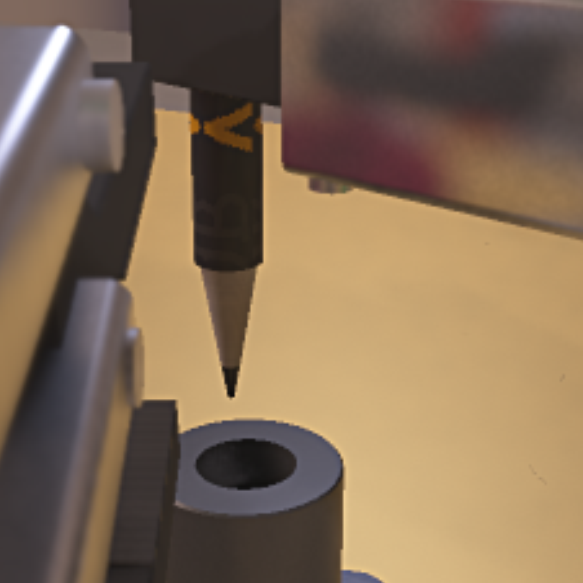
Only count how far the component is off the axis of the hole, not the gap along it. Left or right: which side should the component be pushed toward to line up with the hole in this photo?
right
